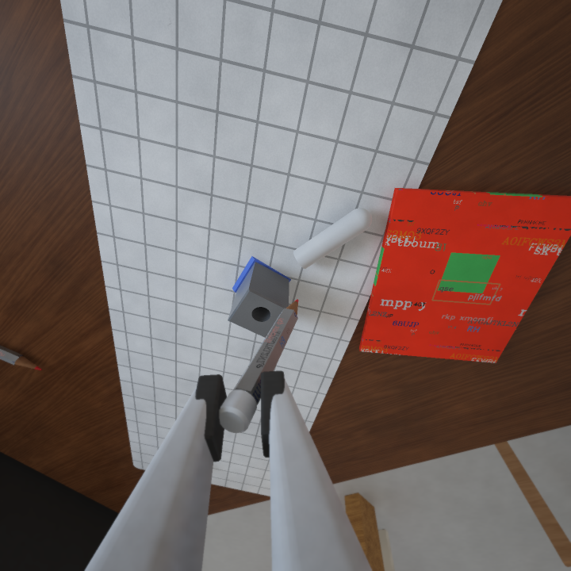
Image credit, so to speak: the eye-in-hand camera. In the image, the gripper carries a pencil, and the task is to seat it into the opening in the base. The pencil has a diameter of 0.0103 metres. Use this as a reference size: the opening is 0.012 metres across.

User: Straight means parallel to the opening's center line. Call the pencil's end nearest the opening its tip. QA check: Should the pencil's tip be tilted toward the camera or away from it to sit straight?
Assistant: The tip should be tilted 10° toward the camera.
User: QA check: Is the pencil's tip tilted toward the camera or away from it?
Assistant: The tip is tilted 10° away from the camera.
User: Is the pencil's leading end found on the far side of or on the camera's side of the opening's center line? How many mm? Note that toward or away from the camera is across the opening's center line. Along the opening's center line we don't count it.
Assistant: camera's side, 13 mm
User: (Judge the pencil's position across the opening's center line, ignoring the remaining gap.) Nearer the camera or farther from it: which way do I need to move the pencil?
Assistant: Farther from it.
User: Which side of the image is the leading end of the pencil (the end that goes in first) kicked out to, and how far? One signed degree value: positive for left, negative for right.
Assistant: -15°
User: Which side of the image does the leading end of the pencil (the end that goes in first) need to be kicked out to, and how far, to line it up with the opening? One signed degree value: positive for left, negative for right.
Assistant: 15°
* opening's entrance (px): (261, 314)
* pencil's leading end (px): (297, 299)
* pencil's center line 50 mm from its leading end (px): (272, 346)
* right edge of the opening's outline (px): (270, 315)
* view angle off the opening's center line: 39°
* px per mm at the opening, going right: 1.6
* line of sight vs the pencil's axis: 27°
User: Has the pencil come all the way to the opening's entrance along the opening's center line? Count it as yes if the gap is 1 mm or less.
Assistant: yes
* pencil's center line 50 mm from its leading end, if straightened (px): (300, 364)
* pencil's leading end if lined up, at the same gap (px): (261, 314)
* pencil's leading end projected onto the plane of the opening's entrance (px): (297, 299)
